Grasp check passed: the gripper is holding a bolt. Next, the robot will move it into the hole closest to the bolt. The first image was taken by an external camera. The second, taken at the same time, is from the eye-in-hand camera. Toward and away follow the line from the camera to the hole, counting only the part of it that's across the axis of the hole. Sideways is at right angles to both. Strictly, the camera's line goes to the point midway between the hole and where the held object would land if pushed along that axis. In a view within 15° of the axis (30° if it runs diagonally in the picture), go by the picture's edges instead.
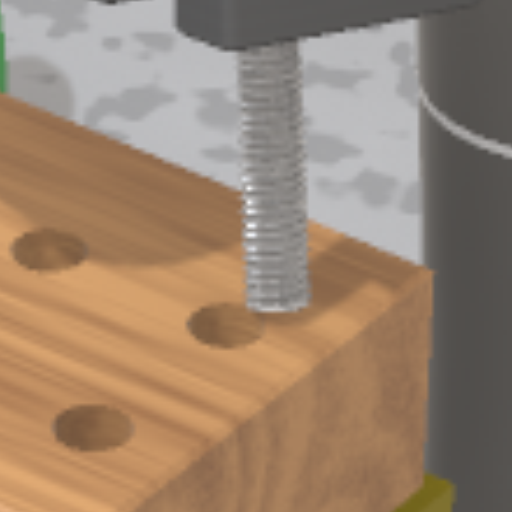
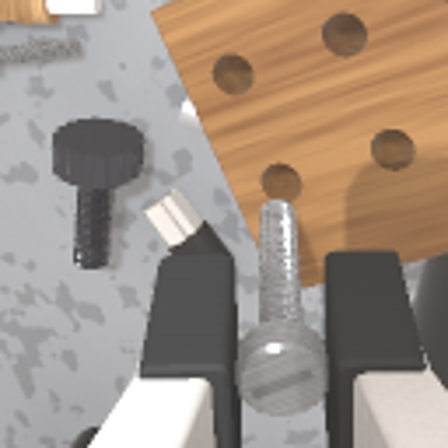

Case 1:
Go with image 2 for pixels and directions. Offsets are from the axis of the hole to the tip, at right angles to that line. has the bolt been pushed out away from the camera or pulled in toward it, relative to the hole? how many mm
pushed out away from the camera, 4.6 mm

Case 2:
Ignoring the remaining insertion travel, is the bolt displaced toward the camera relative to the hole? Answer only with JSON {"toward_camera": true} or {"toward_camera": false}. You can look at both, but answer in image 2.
{"toward_camera": false}

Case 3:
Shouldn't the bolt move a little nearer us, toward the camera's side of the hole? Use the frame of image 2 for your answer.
Yes

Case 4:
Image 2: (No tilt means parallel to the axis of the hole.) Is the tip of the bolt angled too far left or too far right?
Too far left

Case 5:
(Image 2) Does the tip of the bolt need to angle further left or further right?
Further right
